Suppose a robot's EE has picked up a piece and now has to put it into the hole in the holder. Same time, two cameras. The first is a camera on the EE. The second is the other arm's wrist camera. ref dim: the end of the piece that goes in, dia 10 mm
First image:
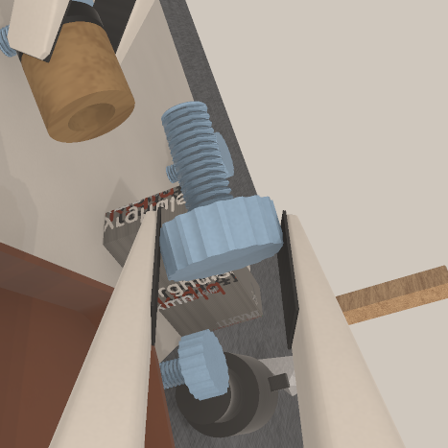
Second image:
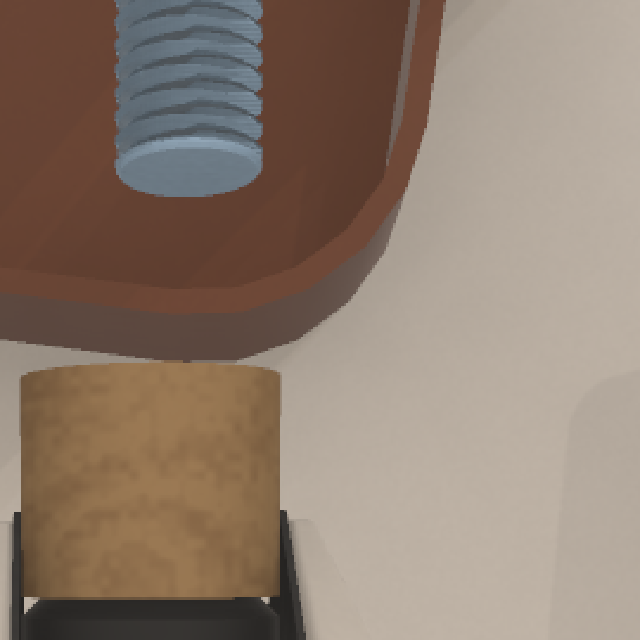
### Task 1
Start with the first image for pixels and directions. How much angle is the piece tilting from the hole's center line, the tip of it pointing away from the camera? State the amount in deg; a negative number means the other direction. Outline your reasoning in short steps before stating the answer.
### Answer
Tip at x=183, y=111
30 mm back along its center line: x=223, y=251
If it were straight, that would be at x=241, y=244
The difference has a component of 1.3 px away from the camera
At about 1.14 px/mm, that's 1.3 / 1.14 = 1.1 mm
Its tail end leans asin(1.1 / 30) = 2° that way, so its tip points towards the camera
So: -2
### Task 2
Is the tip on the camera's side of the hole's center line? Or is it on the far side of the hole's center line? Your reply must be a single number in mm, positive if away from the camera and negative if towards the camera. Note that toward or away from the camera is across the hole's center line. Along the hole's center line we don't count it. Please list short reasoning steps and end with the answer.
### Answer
The first image: tip at x=183, y=111, hole at x=91, y=117
The second image: tip at x=188, y=173, hole at x=149, y=377
Let g be the gap along the axis, d the offset away from the first image's camera, and s the offset to the right in the first image
s ≈ 18.3 mm
In the first image it looks 5.6 mm out along the axis: 0.89 g + 0.45 d - 0.03 s = 5.6
In the second image it looks 2.6 mm across the axis (right is positive): -0.95 d - 0.3 s = 2.6
Solving: g = 11.2 mm, d = -8.5 mm
So: -8.5
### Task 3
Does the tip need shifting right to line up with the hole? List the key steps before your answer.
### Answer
Tip at x=183, y=111, hole at x=91, y=117
Gap along the axis ≈ 11.1 mm
Pushed straight in, it lands at x=163, y=65
Its miss has a component of 86.0 px right
Scale that way ≈ 4.7 px/mm
Offset = 86.0 / 4.7 = 18.3 mm
So: no
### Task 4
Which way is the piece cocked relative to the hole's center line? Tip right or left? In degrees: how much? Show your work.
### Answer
Tip at x=183, y=111
30 mm back along its center line: x=223, y=251
If it were straight, that would be at x=241, y=244
The difference has a component of 19.1 px left
At about 5.13 px/mm, that's 19.1 / 5.13 = 3.7 mm
Its tail end leans asin(3.7 / 30) = 7° that way, so its tip points right
So: right, 7°
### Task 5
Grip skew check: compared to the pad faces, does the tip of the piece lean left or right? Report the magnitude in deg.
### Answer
left, 17°
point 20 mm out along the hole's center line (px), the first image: x=124, y=198
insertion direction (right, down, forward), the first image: [-0.37, -0.91, 0.19]
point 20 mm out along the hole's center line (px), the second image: x=149, y=115
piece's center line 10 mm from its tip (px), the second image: x=188, y=25
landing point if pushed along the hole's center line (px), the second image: x=188, y=344
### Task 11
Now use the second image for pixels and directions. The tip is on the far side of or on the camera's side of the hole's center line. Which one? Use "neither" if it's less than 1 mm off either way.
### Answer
camera's side
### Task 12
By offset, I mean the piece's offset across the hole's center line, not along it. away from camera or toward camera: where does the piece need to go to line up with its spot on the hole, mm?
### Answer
away from camera, 19.9 mm
